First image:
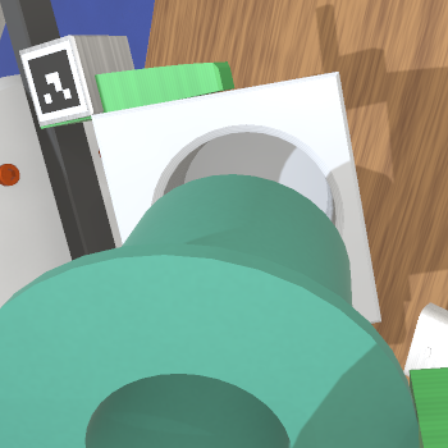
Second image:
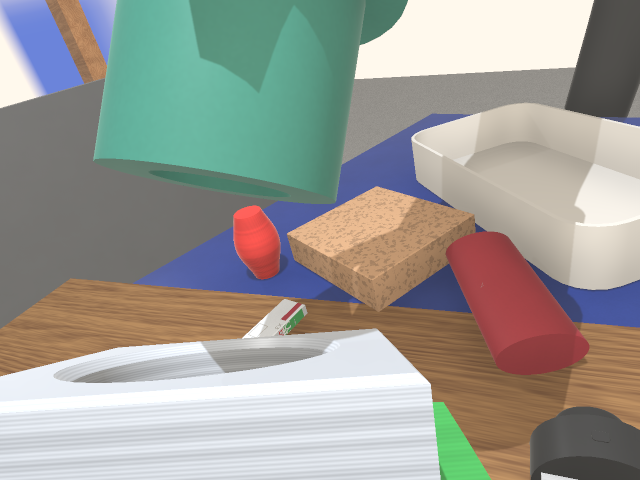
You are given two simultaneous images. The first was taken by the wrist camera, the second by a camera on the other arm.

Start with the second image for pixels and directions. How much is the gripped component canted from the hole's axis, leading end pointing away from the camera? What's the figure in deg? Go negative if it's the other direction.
10
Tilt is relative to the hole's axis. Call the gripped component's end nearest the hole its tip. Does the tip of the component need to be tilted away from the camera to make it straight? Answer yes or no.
no
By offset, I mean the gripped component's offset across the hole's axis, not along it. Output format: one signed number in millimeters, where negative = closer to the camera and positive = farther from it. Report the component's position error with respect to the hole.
-1
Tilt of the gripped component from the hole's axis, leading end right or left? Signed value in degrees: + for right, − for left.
-11
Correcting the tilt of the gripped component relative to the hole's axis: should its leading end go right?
Yes
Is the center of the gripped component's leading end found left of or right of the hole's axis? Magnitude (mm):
Right, 3 mm
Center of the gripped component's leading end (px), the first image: [239, 276]
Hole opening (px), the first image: [248, 220]
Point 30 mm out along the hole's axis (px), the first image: [233, 269]
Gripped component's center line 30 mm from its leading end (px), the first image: [193, 441]
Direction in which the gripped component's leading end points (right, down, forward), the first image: [0.00, -0.39, 0.92]
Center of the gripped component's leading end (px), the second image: [222, 185]
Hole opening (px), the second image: [208, 354]
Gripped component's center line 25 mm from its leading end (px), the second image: [247, 14]
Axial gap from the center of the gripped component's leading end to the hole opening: 24 mm
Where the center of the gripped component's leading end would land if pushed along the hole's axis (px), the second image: [230, 352]
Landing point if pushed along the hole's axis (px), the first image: [250, 236]
